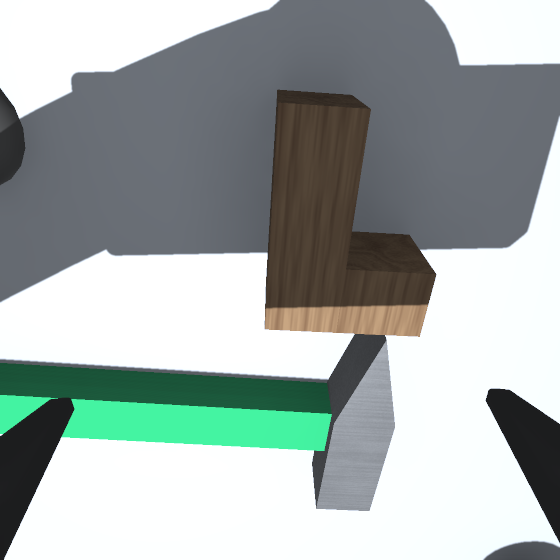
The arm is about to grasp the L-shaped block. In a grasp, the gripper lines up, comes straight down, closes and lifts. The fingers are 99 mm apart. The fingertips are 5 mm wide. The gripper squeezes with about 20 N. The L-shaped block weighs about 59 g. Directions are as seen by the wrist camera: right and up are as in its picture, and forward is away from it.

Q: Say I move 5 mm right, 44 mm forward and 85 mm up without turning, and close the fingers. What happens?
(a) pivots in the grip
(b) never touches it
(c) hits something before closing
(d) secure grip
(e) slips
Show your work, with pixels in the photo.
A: Open fingertips: (148, 114) and (440, 109)
Their height above the table: 9 mm
Way in: clear.
The fingers overlap it by 26 mm from their tips.
Width at the pads: 25 mm
Once gripped, the pads press on it head-on.
Weight: about 59 g
Center of mass: (327, 234), 42 mm horizontally from the middle of where it's gripped
The pads can hold that.
Answer: d
